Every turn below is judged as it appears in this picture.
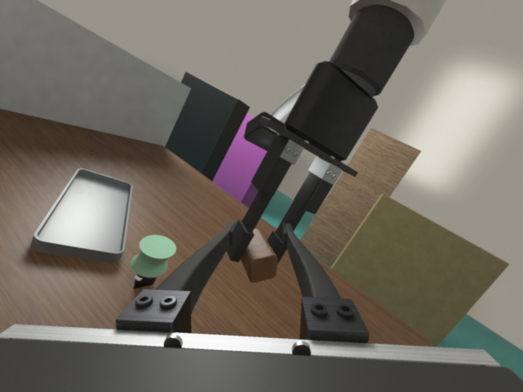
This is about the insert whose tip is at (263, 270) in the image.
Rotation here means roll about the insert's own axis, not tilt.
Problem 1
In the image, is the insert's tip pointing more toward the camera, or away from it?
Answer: Toward
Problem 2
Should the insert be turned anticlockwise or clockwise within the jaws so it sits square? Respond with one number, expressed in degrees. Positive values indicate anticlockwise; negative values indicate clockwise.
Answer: -30
